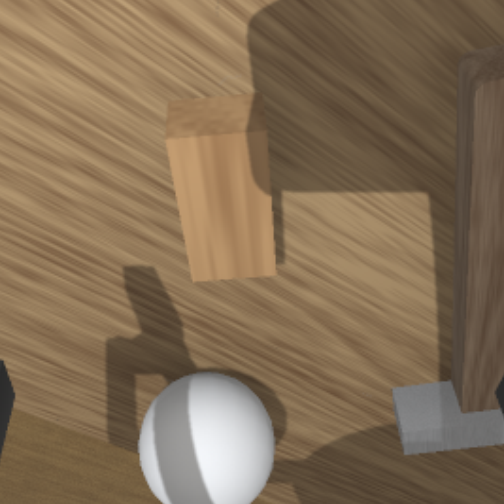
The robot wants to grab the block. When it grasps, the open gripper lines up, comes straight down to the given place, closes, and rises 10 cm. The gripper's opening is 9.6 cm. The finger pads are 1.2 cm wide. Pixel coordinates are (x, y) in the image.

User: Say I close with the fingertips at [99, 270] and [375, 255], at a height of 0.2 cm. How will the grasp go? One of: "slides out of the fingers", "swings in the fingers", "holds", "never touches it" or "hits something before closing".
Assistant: never touches it
